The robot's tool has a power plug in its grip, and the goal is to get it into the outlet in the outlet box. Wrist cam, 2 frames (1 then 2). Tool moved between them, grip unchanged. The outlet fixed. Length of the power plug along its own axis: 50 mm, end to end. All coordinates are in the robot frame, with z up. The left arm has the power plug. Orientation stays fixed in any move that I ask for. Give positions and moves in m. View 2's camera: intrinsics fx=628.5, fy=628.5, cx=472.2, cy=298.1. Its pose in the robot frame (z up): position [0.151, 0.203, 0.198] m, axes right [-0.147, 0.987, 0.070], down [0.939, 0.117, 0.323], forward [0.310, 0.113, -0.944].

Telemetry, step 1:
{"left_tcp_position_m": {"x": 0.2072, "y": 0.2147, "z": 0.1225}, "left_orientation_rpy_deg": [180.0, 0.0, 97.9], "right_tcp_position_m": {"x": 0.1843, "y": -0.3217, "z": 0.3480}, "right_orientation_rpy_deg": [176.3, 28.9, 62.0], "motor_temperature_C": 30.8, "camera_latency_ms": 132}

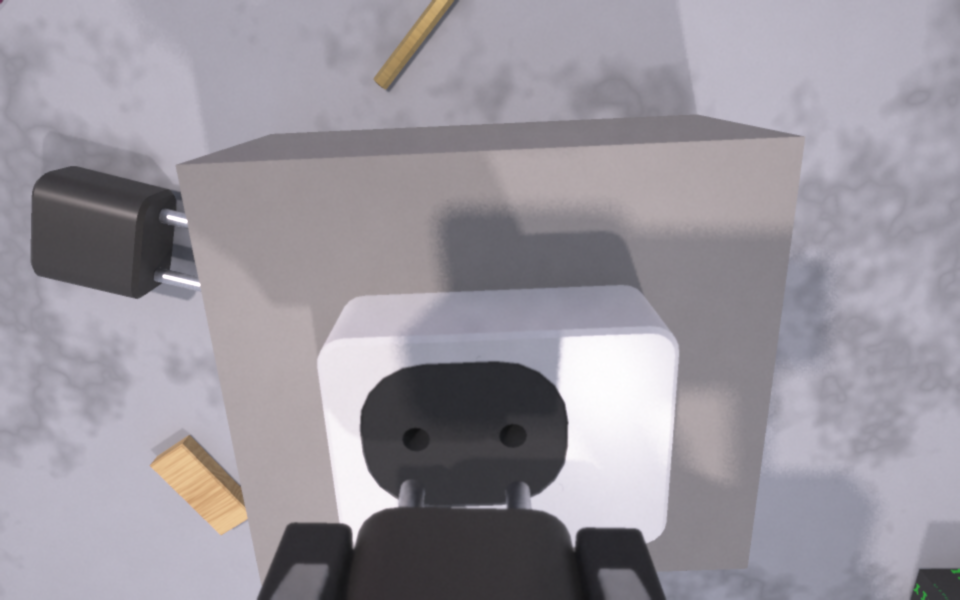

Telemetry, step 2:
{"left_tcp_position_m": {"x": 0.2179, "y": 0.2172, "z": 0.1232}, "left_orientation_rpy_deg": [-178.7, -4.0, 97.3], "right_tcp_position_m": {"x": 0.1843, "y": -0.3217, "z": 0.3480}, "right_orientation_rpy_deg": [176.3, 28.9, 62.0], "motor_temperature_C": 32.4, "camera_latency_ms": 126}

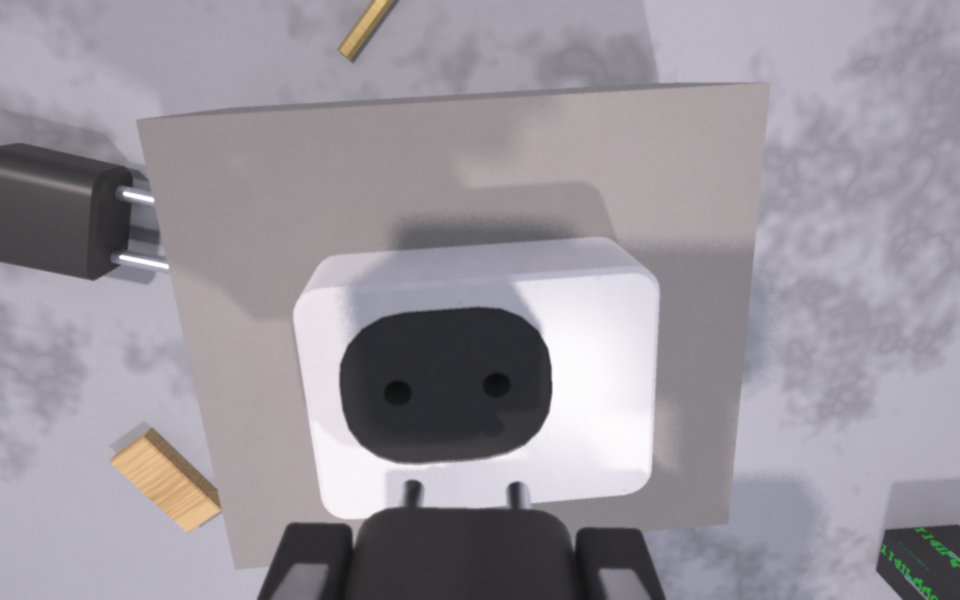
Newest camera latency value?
126 ms
